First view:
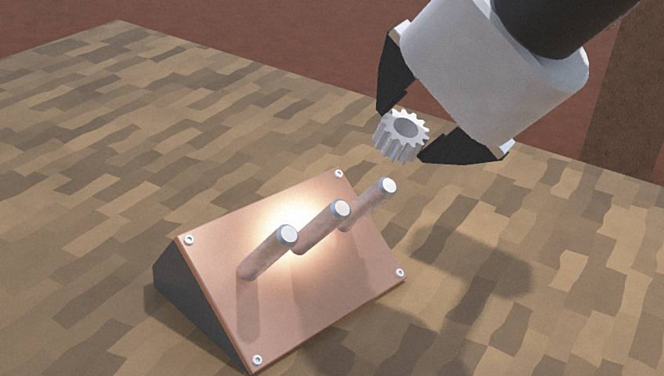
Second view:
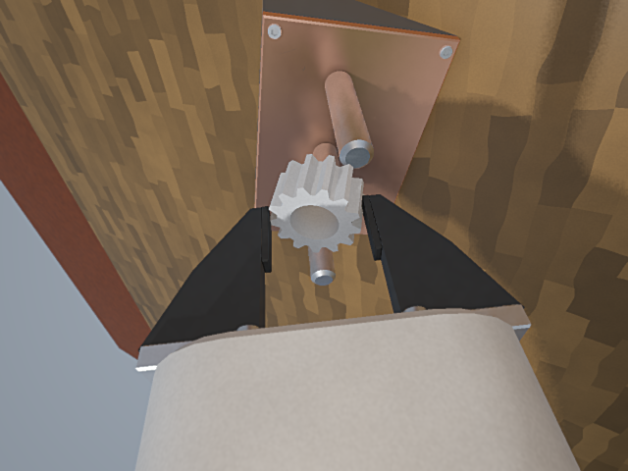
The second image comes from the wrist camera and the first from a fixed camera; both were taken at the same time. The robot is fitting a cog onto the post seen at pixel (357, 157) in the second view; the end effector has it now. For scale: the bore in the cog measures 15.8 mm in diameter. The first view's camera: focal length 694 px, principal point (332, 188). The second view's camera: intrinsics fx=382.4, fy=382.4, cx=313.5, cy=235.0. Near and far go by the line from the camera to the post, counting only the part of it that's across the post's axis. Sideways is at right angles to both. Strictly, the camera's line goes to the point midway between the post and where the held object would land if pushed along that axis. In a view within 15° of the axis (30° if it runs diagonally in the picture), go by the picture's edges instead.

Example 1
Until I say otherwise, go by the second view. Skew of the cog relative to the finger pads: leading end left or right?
Right
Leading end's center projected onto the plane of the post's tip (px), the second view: (316, 151)
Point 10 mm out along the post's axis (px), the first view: (398, 178)
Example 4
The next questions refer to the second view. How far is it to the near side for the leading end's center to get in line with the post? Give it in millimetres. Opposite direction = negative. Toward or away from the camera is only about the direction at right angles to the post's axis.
-7.2
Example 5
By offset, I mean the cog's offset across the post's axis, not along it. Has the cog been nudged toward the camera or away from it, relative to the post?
Toward it
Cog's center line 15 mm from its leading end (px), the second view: (314, 220)
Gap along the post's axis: 21.6 mm
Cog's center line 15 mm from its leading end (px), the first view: (405, 128)
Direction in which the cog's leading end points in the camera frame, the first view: [-0.30, 0.60, 0.74]
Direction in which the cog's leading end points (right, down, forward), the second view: [0.16, -0.75, 0.65]
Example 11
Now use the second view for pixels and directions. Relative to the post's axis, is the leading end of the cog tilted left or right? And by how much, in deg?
Right, 14 degrees
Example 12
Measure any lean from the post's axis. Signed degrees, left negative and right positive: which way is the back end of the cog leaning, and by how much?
-14°
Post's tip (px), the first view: (389, 185)
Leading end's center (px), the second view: (321, 189)
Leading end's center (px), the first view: (395, 145)
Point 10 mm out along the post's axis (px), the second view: (361, 174)
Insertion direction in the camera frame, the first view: [-0.47, 0.43, 0.77]
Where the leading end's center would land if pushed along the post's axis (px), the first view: (376, 161)
